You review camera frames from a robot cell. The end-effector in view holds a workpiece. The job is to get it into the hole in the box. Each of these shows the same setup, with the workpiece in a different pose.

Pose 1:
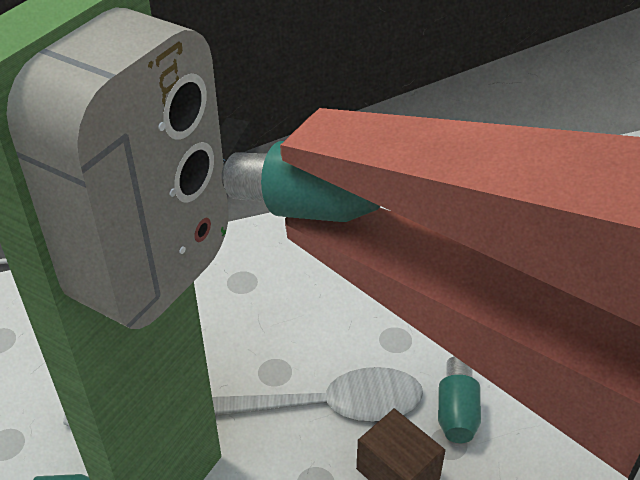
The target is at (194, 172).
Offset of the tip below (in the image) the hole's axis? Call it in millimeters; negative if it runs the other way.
-3
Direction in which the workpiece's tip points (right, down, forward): [-0.88, -0.09, 0.47]

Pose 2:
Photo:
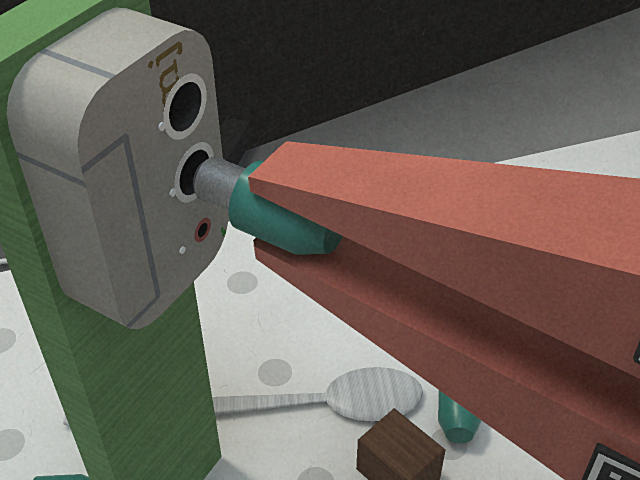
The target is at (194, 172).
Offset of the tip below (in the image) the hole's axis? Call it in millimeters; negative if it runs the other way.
0
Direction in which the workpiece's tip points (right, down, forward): [-0.85, -0.36, 0.38]

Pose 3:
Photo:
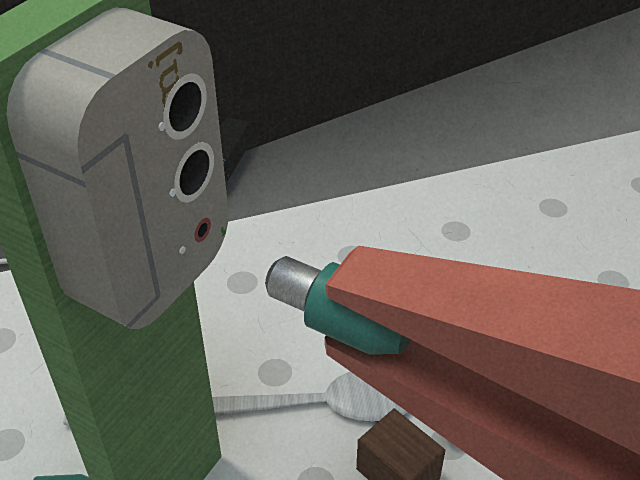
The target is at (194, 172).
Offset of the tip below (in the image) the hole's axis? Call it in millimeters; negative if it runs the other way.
16
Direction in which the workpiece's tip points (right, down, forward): [-0.87, -0.35, 0.35]

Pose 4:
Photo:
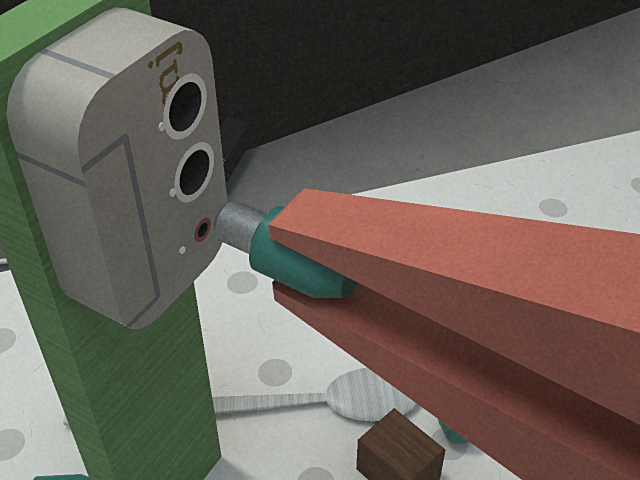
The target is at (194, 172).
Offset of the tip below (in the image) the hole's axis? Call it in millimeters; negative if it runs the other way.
8
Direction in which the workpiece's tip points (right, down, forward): [-0.86, -0.37, 0.36]

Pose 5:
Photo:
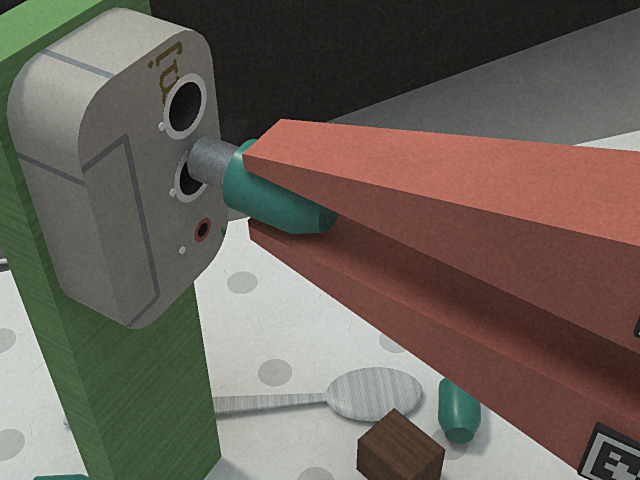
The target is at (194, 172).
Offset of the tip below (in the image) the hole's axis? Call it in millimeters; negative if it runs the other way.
-4
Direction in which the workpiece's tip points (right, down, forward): [-0.85, -0.36, 0.38]

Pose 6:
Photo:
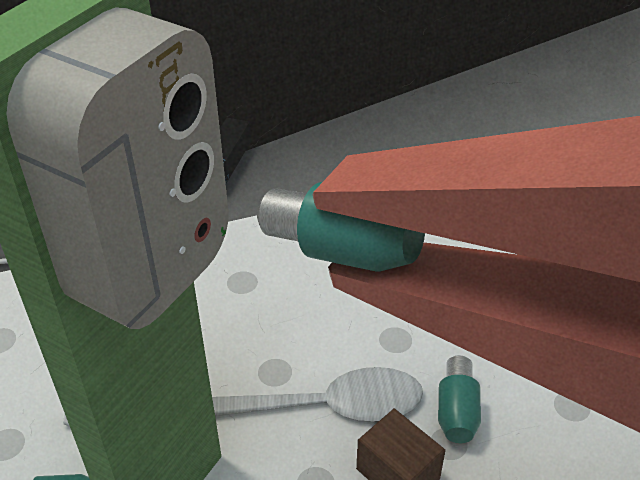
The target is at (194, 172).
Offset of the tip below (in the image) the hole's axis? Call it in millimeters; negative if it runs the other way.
2
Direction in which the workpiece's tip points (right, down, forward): [-0.86, -0.16, 0.49]

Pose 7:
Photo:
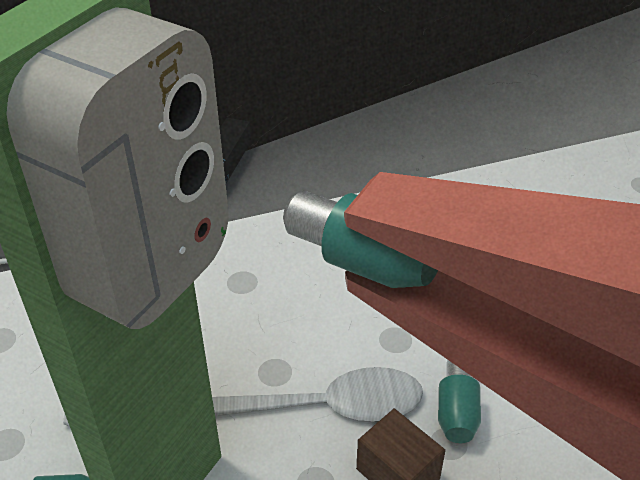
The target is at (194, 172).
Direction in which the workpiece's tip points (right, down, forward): [-0.84, -0.31, 0.45]

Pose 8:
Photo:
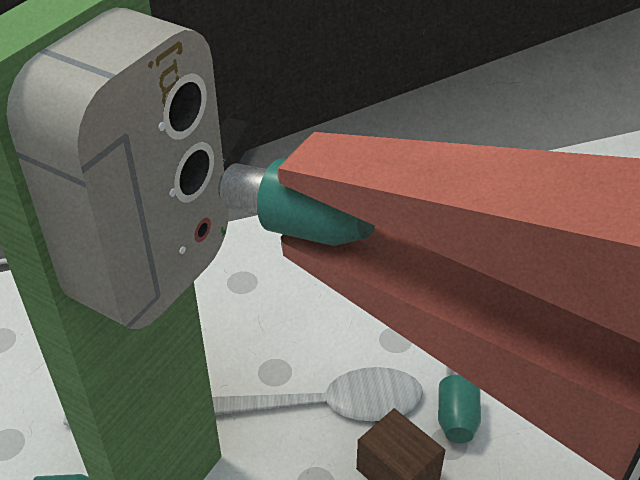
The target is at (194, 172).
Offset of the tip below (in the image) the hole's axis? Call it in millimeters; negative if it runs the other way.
0
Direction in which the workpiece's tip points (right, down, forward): [-0.88, -0.20, 0.44]
